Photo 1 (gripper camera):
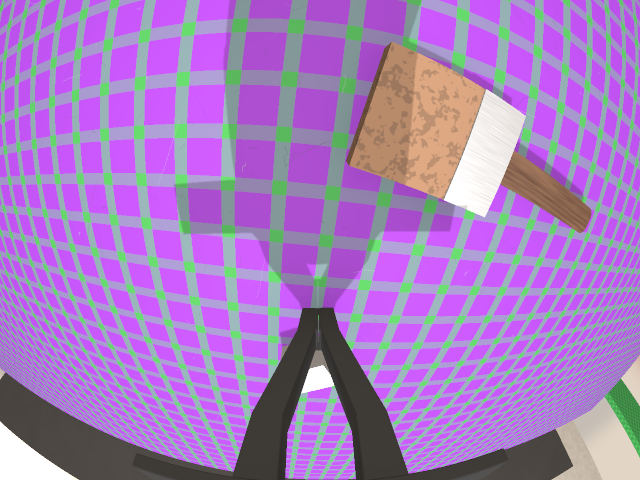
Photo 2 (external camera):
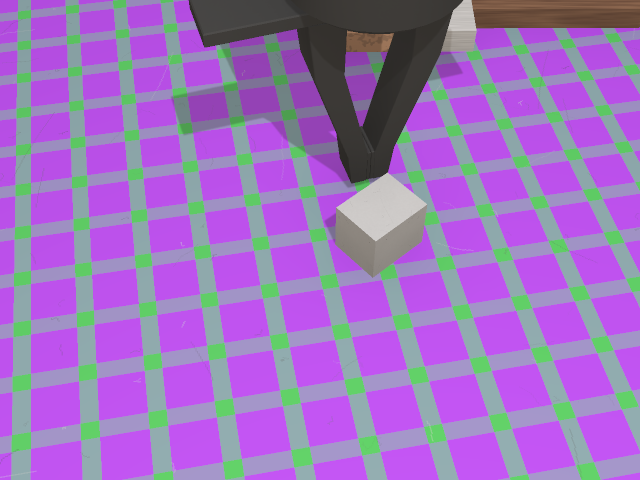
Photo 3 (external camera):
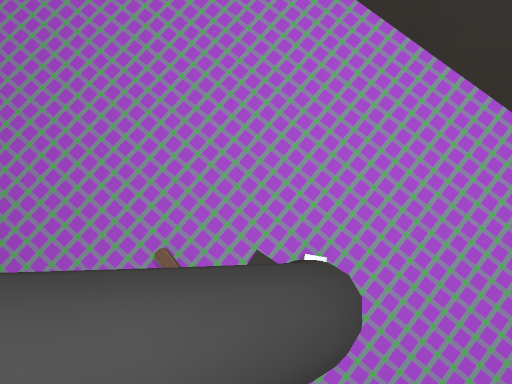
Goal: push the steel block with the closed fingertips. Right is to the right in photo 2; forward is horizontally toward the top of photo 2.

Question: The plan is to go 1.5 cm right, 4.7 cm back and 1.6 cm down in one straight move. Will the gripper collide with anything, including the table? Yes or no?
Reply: Yes
